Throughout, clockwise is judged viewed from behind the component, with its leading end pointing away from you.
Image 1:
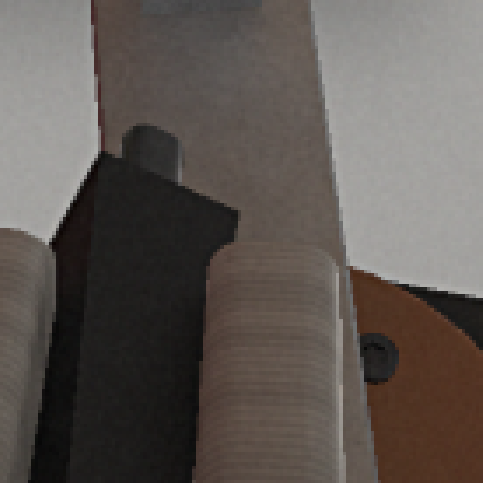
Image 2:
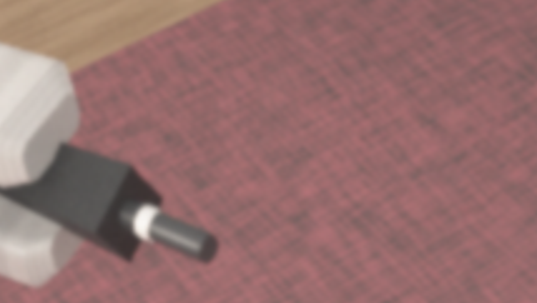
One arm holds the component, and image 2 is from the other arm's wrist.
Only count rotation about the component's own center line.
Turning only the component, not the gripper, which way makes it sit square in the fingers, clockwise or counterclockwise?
counterclockwise
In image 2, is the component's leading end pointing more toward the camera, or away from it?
toward
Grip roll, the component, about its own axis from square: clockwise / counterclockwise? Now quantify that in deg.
clockwise, 24°
